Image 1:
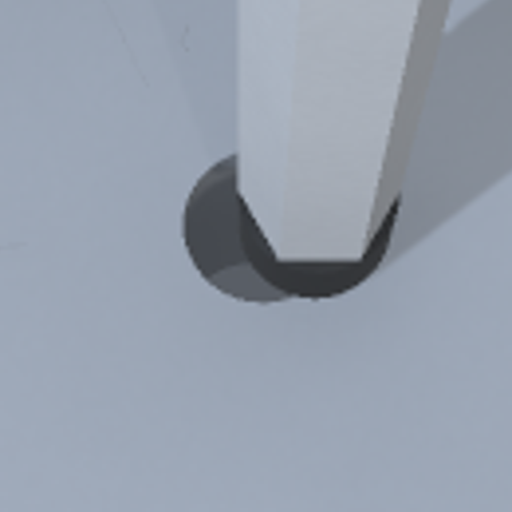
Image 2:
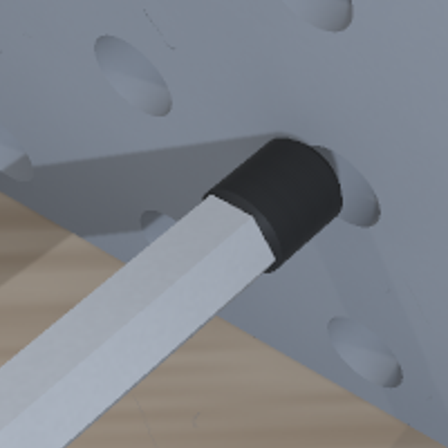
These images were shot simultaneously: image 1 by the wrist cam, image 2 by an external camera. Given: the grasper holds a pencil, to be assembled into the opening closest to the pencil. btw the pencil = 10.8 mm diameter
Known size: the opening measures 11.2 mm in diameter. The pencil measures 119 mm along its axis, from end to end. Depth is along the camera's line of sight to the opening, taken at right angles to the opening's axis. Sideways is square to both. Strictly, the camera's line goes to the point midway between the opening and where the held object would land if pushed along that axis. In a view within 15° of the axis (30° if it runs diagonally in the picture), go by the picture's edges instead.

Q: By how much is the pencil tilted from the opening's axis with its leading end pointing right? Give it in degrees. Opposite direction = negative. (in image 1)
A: 1

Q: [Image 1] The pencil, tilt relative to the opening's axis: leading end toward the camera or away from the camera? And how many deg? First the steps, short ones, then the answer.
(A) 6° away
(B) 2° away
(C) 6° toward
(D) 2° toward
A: If it were straight, the pencil would be seen about 17° from end-on
It's seen about 11° from end-on
Its tail end leans 17 - 11 = 6° toward the camera, so its leading end points away from the camera
Answer: A
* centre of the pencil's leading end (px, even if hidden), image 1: (314, 225)
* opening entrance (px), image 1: (262, 225)
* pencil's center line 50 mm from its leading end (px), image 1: (339, 39)
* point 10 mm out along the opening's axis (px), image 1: (266, 182)
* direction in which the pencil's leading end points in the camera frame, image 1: [0.02, 0.09, 1.00]
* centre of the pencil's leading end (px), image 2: (308, 174)
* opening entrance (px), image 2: (338, 186)
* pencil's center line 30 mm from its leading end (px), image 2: (110, 342)
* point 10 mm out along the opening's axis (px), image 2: (276, 245)
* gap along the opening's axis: 0.6 mm
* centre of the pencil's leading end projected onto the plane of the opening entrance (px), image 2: (312, 170)
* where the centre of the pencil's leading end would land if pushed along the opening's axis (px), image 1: (314, 227)

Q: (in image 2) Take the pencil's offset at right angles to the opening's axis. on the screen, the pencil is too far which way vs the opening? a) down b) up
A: b

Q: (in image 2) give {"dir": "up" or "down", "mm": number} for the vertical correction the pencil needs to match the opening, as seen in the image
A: {"dir": "down", "mm": 3.2}
